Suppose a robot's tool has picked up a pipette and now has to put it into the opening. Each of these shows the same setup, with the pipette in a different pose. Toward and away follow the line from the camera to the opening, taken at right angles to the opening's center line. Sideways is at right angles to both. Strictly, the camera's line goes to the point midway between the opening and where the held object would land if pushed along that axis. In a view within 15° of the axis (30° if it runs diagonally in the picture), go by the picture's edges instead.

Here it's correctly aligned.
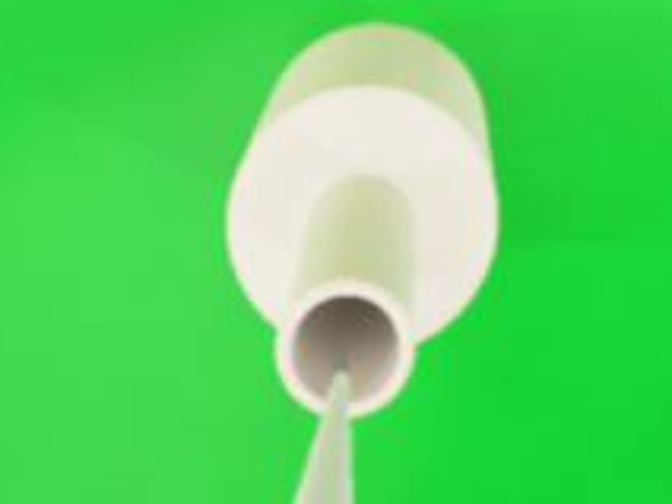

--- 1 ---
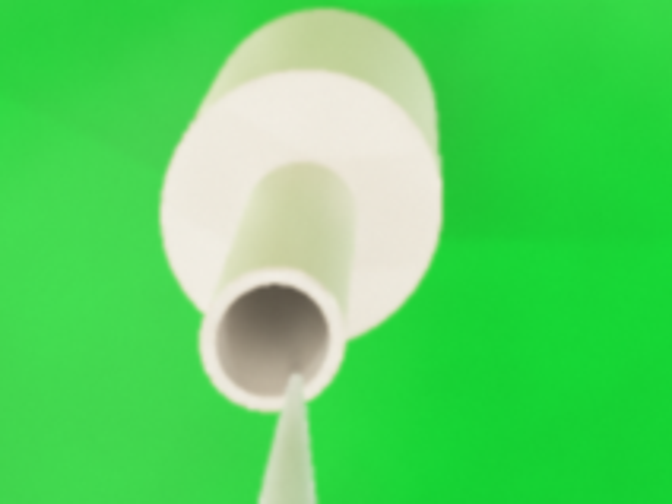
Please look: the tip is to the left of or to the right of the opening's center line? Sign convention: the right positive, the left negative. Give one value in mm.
+3.4

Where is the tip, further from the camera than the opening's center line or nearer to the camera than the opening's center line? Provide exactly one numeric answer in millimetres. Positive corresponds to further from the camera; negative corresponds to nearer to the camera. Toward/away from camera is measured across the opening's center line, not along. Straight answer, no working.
+3.3

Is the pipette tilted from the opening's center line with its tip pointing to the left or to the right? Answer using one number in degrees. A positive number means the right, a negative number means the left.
-3
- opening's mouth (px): (272,340)

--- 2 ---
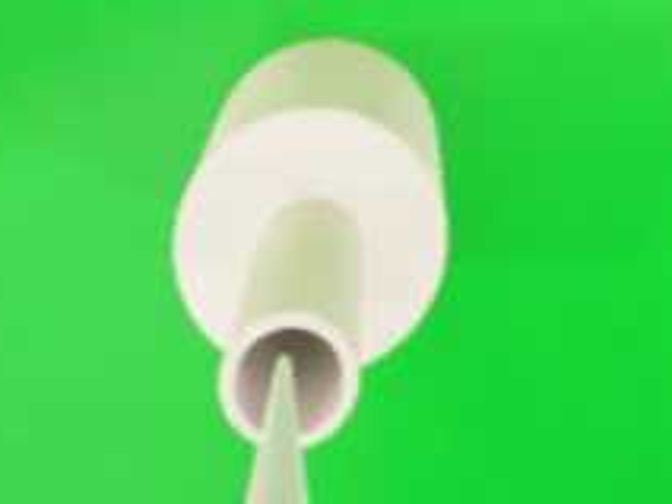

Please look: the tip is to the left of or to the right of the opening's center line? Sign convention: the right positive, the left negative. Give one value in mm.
-1.0

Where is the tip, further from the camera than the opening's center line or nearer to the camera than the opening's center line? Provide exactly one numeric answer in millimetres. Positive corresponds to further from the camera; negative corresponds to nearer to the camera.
-5.6

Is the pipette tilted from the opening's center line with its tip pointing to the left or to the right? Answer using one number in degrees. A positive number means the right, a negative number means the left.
-4

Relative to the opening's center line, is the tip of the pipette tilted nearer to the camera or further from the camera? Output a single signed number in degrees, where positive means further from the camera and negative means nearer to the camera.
-1
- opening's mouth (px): (289,382)

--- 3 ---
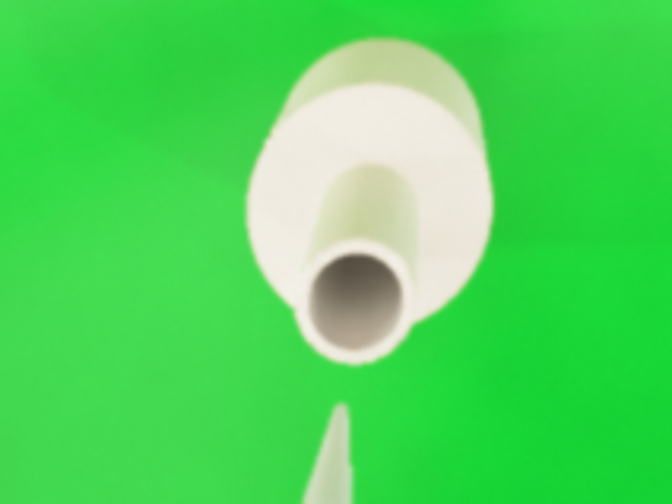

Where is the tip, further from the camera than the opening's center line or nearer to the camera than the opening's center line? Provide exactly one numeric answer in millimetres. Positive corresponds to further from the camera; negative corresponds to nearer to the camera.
+1.5

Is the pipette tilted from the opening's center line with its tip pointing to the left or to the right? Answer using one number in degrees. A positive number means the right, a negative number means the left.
0

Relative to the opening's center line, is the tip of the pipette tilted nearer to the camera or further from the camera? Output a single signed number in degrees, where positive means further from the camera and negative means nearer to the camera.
0
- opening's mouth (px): (355,301)

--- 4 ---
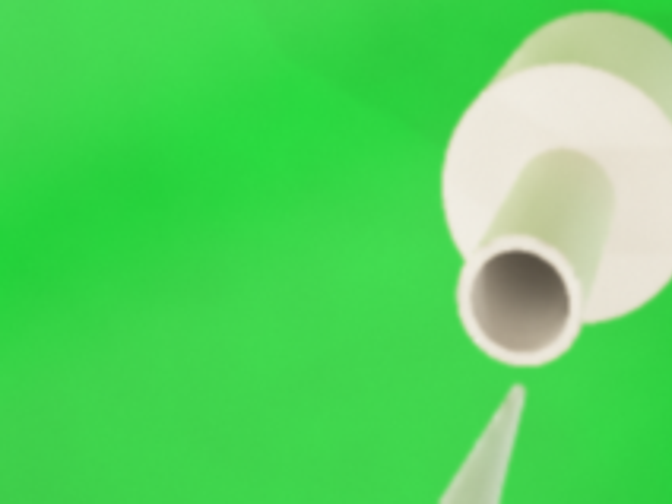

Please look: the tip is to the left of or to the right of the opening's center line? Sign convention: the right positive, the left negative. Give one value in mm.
+3.8

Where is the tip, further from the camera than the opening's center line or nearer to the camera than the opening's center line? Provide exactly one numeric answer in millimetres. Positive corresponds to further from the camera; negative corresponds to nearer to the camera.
+0.9

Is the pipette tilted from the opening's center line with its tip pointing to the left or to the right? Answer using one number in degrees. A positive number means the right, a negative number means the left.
+1
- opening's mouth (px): (519,301)

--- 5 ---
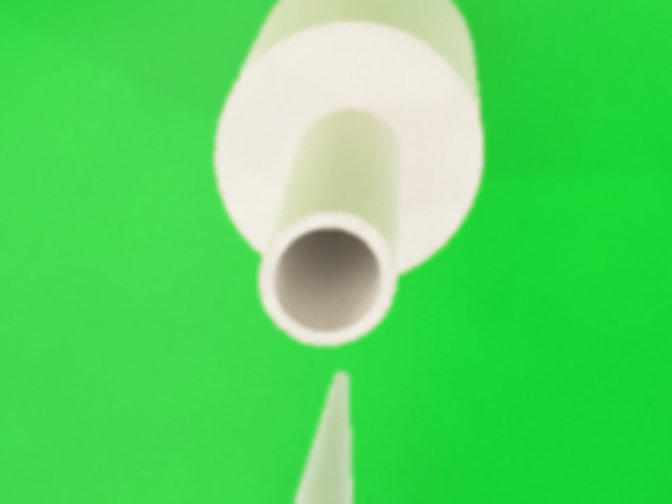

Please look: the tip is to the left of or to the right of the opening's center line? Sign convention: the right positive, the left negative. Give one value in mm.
+3.3

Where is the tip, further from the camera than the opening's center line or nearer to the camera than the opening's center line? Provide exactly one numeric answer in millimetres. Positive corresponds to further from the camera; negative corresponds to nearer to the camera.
+6.5

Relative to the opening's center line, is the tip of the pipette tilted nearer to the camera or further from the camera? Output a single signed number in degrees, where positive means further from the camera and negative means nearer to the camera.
+3
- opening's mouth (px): (327,279)

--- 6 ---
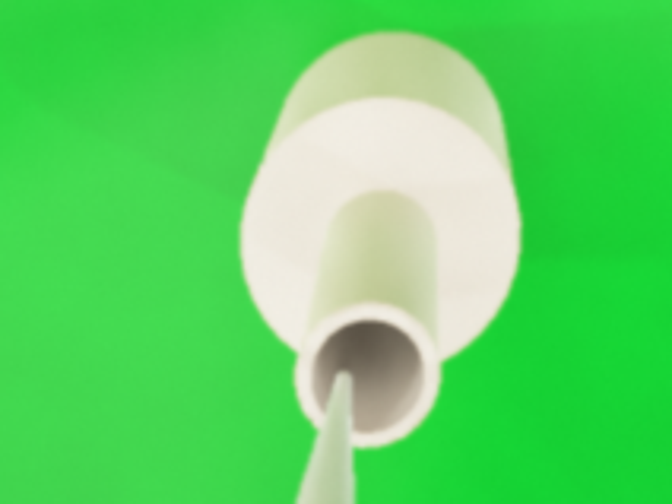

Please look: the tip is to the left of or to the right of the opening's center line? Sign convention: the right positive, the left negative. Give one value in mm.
-2.7

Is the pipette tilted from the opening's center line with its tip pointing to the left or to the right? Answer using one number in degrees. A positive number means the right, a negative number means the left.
0

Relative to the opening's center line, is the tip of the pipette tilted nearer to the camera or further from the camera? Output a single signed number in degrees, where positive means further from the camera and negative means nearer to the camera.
0
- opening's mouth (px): (367,376)

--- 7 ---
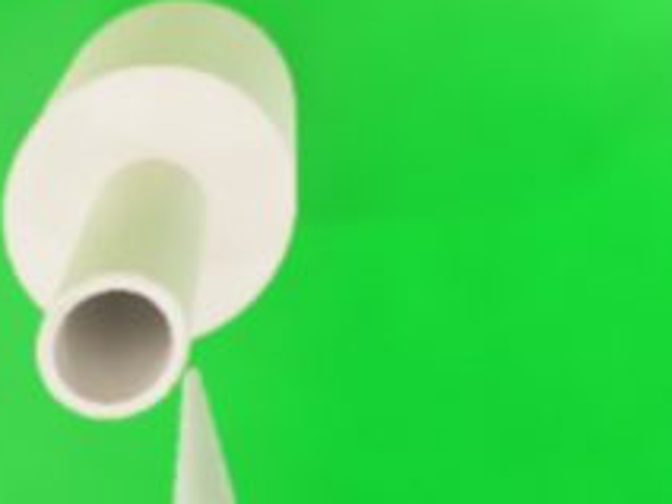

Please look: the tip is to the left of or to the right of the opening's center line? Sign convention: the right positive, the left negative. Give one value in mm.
+9.0

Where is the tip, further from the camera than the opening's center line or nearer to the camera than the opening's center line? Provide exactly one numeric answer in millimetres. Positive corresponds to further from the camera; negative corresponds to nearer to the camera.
+1.0

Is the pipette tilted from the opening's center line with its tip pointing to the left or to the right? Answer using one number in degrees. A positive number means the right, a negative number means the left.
-7
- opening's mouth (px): (113,346)
